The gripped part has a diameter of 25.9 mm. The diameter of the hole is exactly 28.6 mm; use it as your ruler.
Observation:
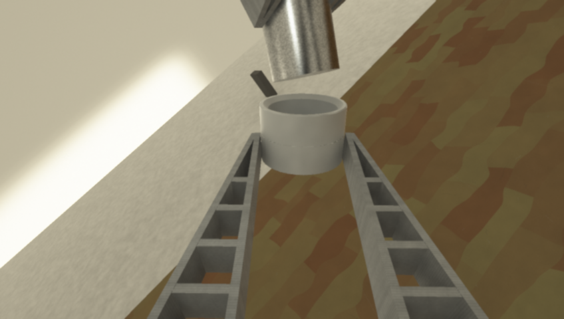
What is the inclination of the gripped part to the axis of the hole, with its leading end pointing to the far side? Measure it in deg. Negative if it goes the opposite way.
-12

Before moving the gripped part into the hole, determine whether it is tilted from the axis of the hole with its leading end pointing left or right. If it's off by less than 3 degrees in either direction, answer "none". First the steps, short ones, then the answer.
Leading end at (305, 75)
20 mm back along its center line: (296, 20)
If it were straight, that would be at (307, 18)
The difference has a component of 11.0 px left
At about 2.76 px/mm, that's 11.0 / 2.76 = 4.0 mm
Its rear end leans asin(4.0 / 20) = 12° that way, so its leading end points right
So: Right
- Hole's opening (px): (302, 102)
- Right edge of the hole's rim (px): (338, 103)
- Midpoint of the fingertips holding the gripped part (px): (281, 14)
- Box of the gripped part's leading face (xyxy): [272, 68, 339, 82]
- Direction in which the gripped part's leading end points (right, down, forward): [0.19, 0.96, 0.21]
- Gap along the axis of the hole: 11.1 mm
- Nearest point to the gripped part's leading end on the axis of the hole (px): (303, 74)
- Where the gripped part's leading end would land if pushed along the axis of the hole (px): (304, 103)
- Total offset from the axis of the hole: 2.1 mm
